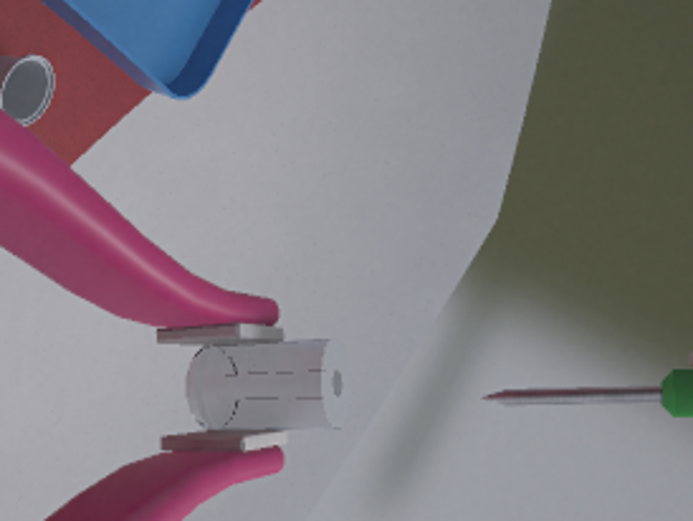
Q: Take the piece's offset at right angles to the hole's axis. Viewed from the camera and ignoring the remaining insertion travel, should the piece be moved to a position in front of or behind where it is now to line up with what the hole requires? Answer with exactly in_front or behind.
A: in_front
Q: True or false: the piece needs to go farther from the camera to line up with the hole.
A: False
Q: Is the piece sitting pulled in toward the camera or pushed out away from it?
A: Pushed out away from the camera, 5 mm.
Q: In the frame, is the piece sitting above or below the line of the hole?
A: Below
